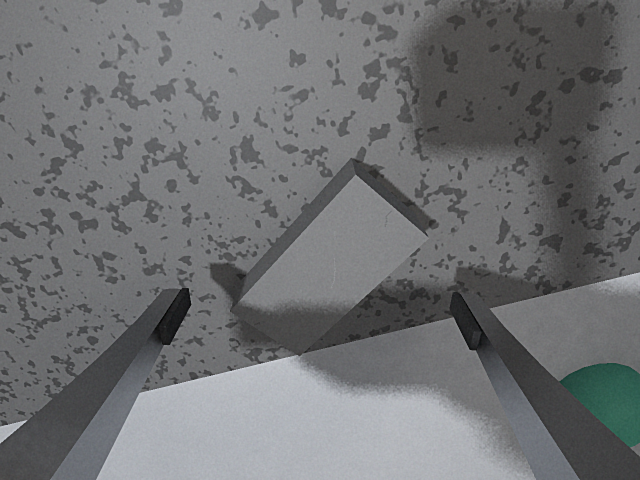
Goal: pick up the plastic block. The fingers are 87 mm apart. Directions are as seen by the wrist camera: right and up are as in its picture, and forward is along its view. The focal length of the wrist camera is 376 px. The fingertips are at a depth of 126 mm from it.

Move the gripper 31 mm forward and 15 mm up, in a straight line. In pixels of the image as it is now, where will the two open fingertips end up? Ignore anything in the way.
[217, 248] and [425, 251]

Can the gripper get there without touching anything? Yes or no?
No

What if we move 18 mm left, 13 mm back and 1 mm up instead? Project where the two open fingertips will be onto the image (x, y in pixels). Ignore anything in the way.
[114, 299] and [404, 304]

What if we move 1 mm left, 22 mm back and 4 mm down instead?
[158, 322] and [473, 327]

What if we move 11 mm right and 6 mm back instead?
[217, 298] and [489, 302]

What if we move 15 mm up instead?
[190, 249] and [450, 254]
